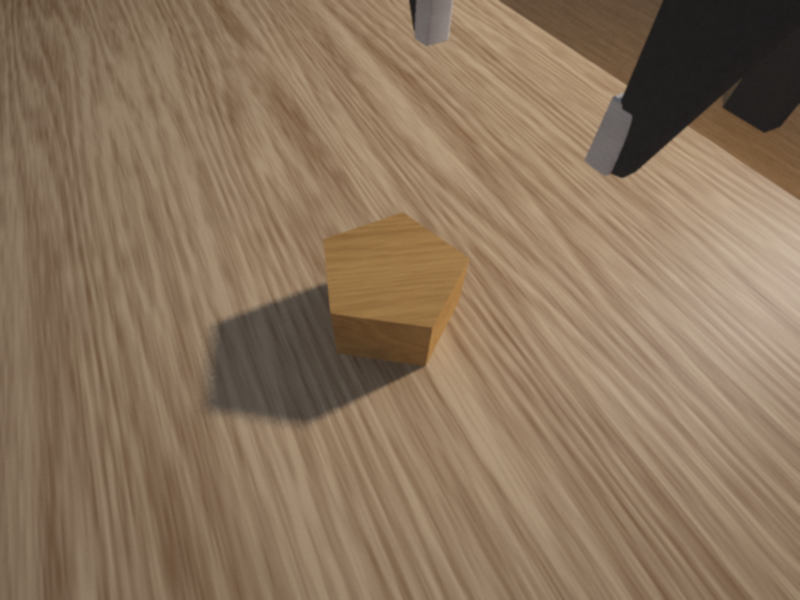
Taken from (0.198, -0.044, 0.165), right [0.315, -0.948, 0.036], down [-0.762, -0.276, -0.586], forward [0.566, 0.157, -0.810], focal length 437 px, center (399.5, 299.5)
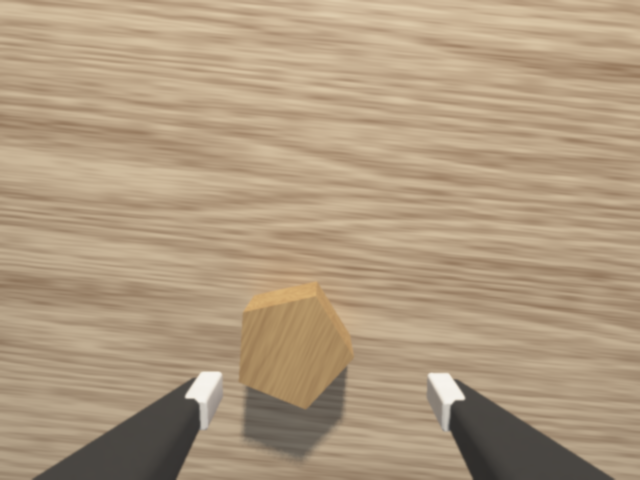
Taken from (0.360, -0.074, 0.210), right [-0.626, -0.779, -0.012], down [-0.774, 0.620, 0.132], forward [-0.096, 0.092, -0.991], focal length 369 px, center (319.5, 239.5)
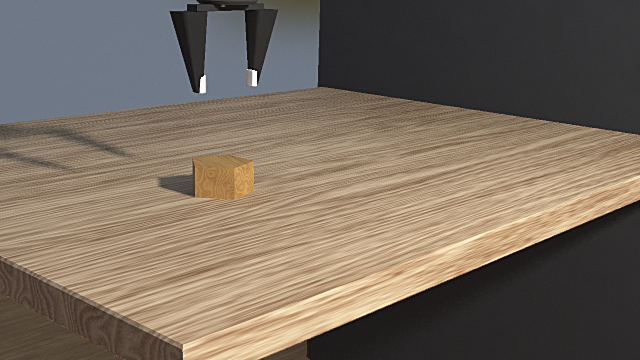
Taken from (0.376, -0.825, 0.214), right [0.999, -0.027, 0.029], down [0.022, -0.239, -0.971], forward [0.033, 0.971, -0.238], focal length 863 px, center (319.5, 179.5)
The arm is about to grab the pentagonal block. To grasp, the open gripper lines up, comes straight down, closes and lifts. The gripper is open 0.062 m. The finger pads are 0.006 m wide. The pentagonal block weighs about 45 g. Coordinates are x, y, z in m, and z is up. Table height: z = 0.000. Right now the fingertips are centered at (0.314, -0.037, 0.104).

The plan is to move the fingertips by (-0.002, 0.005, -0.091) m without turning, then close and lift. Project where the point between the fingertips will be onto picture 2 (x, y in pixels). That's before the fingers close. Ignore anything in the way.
(319, 307)

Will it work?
No.

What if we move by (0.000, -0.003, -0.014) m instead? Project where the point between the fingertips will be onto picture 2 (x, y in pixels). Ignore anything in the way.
(331, 358)

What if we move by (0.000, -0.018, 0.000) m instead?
(372, 349)

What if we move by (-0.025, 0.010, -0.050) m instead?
(342, 382)

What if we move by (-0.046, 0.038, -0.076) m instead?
(321, 416)

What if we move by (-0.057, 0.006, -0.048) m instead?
(392, 429)

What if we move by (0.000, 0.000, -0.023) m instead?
(324, 353)

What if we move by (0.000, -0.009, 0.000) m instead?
(347, 368)

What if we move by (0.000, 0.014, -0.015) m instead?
(293, 385)
